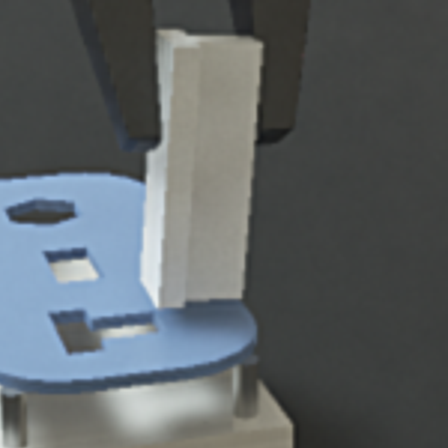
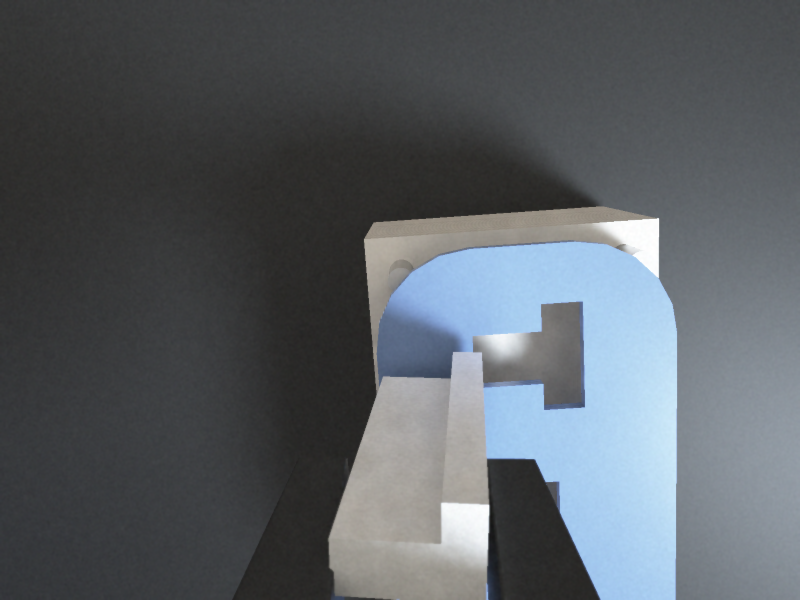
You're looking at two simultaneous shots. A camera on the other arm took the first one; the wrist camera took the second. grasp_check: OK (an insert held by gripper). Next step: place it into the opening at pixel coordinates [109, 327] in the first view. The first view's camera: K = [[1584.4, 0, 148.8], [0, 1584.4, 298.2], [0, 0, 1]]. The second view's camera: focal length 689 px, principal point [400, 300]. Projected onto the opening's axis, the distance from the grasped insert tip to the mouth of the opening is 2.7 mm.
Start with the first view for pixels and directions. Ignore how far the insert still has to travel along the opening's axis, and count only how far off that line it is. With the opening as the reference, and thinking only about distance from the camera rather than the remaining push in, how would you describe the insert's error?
Further from the camera than the target
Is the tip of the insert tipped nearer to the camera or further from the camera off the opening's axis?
nearer
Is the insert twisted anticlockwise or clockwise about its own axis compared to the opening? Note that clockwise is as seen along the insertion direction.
clockwise
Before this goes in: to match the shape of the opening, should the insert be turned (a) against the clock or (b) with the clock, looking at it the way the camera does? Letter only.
a
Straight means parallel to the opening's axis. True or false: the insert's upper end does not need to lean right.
true
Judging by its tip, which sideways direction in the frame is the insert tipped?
Left
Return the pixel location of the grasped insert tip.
[193, 293]
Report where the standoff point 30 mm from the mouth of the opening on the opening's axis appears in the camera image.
[104, 181]
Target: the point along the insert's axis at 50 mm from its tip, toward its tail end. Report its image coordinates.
[210, 44]
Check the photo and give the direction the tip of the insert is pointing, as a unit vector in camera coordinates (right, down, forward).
[-0.06, 0.95, 0.32]
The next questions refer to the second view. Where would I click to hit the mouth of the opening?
[528, 358]
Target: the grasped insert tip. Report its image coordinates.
[431, 397]
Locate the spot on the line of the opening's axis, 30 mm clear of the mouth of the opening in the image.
[564, 416]
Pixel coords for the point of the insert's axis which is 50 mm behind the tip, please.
[408, 565]
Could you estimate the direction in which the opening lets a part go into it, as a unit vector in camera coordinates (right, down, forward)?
[0.01, -0.19, 0.98]
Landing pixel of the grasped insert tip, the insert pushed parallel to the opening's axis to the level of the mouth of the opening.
[431, 392]
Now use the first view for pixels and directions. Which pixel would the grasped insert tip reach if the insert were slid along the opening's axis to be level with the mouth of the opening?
[193, 305]
